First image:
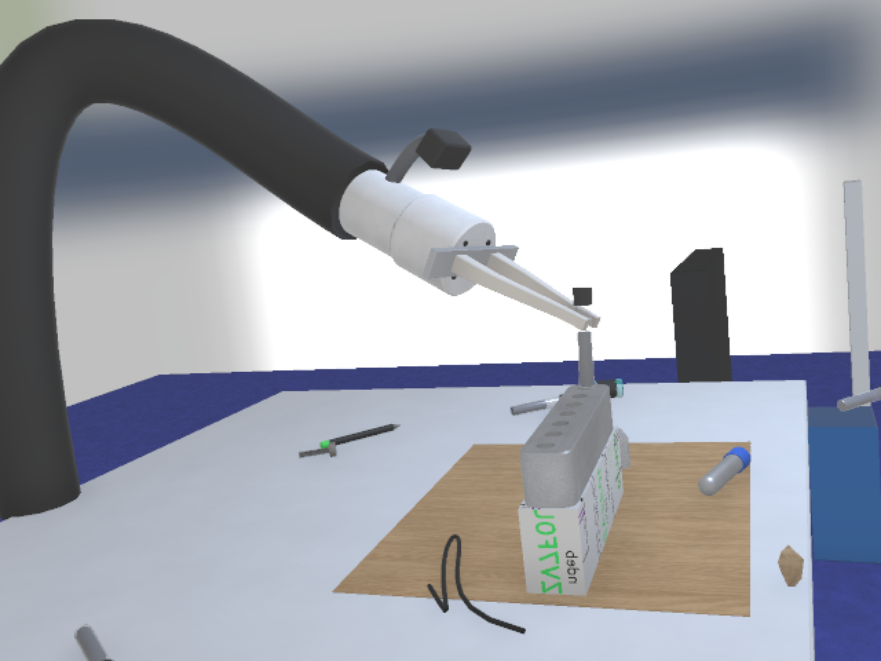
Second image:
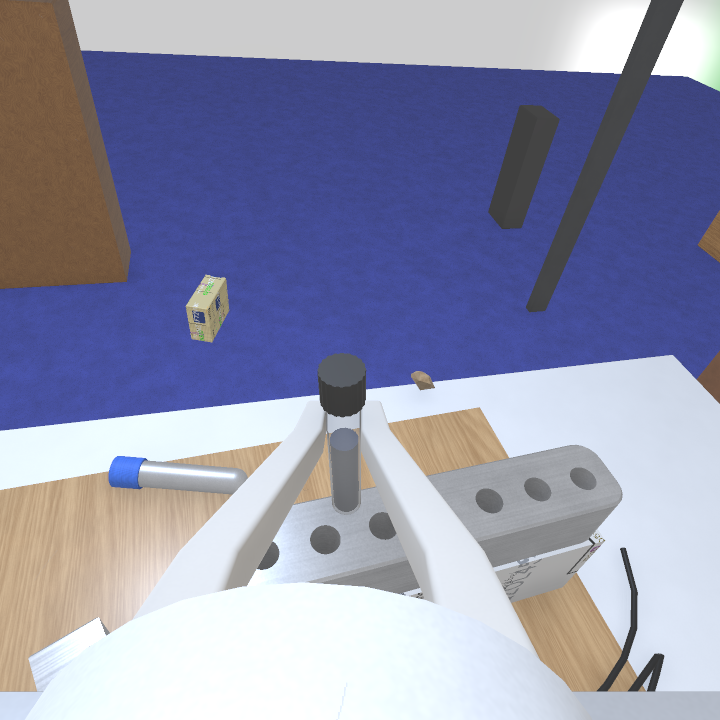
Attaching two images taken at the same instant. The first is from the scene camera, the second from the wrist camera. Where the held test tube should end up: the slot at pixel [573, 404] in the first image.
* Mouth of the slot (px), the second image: (383, 525)
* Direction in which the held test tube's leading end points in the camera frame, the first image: [0.06, 0.99, 0.08]
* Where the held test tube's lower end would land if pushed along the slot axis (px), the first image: (588, 399)
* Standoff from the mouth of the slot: 9.7 mm
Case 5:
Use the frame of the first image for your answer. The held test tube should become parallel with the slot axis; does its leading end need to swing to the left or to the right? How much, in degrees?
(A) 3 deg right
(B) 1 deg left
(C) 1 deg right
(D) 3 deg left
A
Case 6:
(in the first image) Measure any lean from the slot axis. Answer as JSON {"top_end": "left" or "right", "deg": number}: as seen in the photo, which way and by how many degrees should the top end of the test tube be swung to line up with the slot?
{"top_end": "left", "deg": 3}
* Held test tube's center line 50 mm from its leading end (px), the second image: (343, 425)
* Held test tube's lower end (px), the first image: (587, 387)
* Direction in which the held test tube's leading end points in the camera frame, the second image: [0.00, 0.72, 0.69]
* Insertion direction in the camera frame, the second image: [-0.10, 0.72, 0.69]
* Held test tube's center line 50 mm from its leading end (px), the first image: (583, 322)
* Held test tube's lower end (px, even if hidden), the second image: (346, 502)
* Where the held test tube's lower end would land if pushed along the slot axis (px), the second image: (344, 515)
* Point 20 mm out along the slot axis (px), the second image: (390, 500)
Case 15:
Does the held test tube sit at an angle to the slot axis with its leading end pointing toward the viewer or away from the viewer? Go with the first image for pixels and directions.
Toward
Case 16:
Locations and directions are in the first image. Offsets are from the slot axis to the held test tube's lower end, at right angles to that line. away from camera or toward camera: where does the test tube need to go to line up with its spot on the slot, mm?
toward camera, 12.5 mm
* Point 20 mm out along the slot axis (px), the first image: (571, 379)
